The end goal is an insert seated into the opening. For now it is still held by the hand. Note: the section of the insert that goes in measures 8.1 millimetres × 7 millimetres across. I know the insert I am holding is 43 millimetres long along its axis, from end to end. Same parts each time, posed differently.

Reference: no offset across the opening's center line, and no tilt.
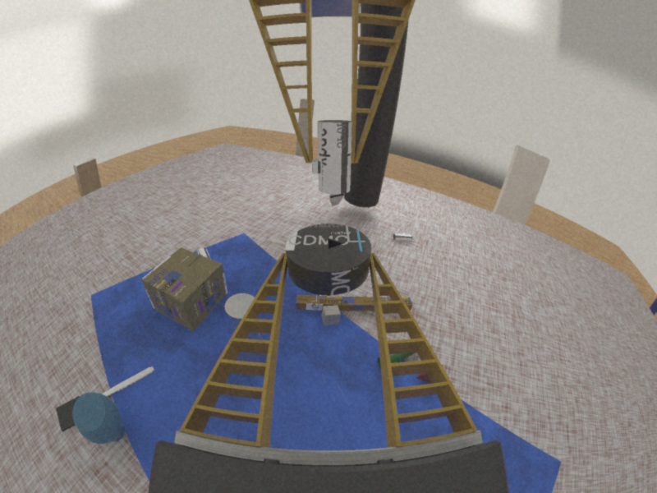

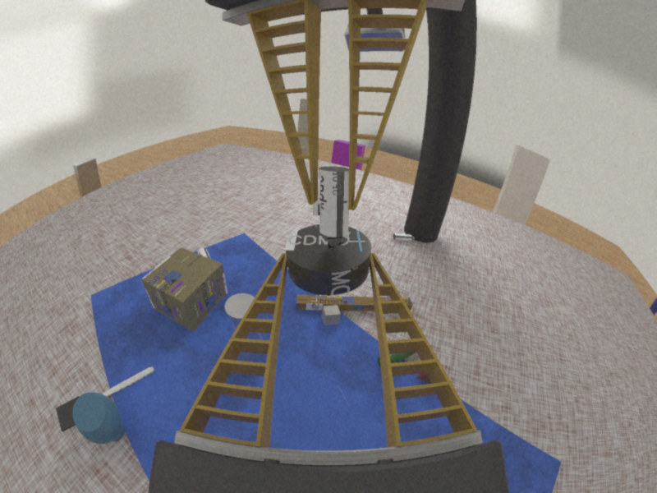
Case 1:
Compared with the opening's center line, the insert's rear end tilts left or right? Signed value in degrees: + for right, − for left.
0
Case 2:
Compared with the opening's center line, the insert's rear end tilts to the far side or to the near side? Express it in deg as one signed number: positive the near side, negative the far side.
-4
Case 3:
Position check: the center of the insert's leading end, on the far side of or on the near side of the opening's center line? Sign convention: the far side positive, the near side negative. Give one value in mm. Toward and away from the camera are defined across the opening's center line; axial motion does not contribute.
-2.7
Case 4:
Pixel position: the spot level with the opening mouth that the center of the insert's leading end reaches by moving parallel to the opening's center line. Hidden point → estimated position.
[333, 245]
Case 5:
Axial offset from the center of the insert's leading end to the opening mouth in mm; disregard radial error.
0.3 mm

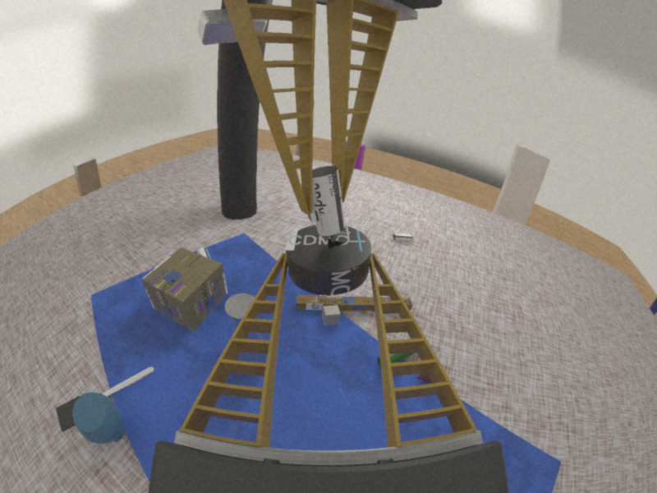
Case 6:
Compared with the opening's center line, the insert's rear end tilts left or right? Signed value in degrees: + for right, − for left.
-8
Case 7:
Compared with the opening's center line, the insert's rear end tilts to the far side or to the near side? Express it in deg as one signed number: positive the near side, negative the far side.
+7
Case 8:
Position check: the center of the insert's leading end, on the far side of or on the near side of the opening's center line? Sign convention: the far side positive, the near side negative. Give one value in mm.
+2.4
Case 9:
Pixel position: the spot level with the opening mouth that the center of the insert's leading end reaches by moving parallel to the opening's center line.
[333, 240]
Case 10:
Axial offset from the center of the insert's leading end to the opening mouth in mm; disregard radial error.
0.4 mm

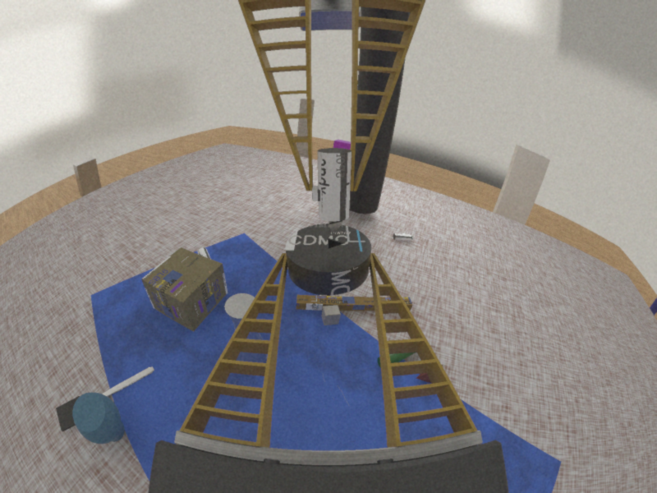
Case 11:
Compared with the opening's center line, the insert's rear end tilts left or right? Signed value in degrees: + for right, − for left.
0
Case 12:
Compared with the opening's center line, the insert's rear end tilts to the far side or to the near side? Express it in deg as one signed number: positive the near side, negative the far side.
0
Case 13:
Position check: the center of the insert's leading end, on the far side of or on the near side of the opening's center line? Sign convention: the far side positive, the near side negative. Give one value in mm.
-2.2
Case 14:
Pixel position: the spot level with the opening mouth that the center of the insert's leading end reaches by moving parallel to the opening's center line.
[333, 245]
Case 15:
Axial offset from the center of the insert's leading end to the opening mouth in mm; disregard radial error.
10.0 mm

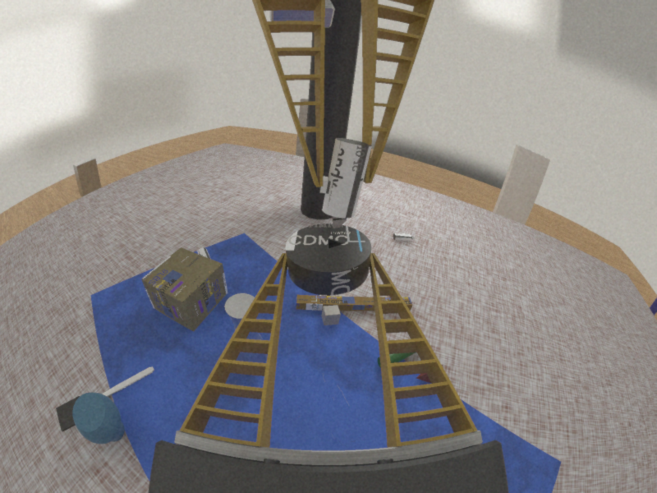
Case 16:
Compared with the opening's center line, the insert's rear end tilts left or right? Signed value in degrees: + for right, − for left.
+10
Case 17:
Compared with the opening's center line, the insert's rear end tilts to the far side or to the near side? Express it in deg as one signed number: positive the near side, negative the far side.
-1
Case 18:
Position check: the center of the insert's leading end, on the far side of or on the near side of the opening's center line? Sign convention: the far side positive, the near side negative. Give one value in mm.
-10.5
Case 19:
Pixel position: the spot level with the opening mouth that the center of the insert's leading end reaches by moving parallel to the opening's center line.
[334, 254]
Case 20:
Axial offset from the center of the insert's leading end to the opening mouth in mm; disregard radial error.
16.5 mm

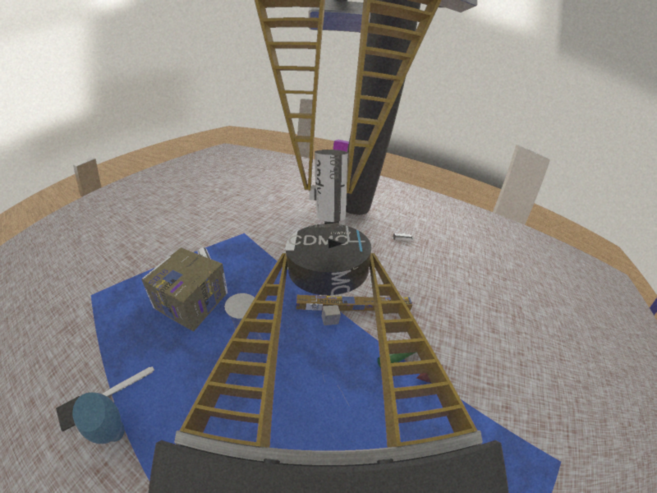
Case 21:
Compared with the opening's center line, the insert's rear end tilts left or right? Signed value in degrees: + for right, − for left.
0
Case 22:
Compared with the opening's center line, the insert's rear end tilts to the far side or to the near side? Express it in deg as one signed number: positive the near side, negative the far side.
0
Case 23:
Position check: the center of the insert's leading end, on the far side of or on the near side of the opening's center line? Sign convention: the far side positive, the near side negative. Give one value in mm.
-0.2
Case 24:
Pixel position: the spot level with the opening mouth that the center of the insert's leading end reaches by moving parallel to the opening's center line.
[330, 243]
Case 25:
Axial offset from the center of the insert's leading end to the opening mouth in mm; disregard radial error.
8.7 mm

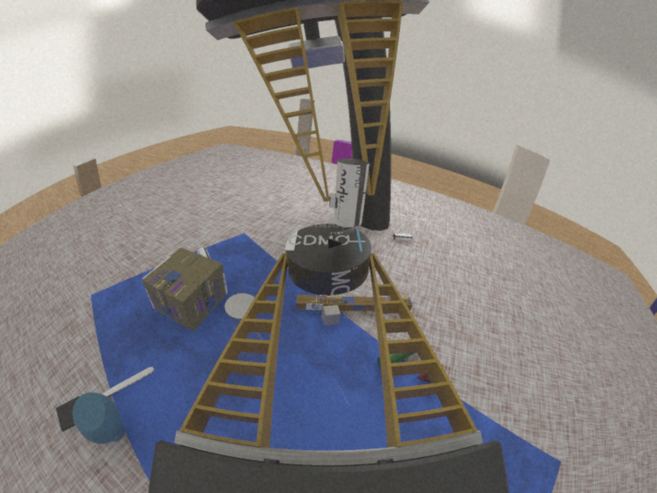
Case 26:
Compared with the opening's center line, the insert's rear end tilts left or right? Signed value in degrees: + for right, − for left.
+3
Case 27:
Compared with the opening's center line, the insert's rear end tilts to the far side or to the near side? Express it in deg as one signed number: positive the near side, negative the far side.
0
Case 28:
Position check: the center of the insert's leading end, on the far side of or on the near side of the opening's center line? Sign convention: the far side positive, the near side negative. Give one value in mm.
+4.7
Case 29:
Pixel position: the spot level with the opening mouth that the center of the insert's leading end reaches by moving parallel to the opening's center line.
[346, 239]
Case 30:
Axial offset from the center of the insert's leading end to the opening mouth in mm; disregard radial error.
2.9 mm

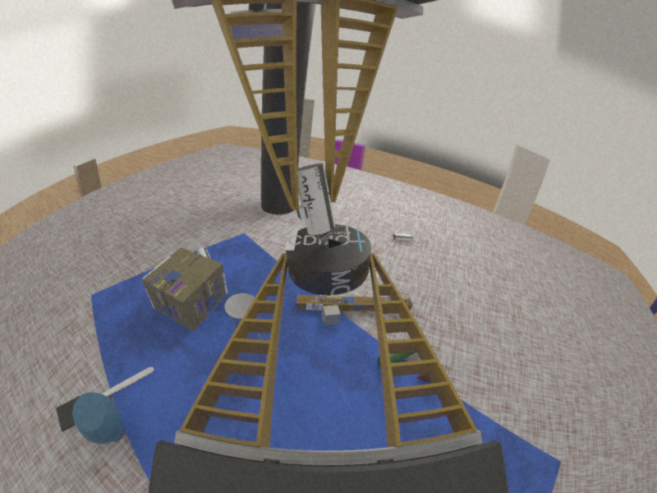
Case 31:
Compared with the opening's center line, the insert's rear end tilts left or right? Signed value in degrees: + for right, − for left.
-10
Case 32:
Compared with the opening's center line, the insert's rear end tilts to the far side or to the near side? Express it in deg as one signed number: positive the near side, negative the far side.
-6
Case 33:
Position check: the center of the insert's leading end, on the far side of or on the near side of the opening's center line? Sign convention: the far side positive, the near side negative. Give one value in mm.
-0.9
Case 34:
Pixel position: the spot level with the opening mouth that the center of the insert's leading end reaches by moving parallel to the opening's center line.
[324, 244]
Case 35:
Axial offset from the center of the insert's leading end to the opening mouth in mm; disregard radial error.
1.1 mm
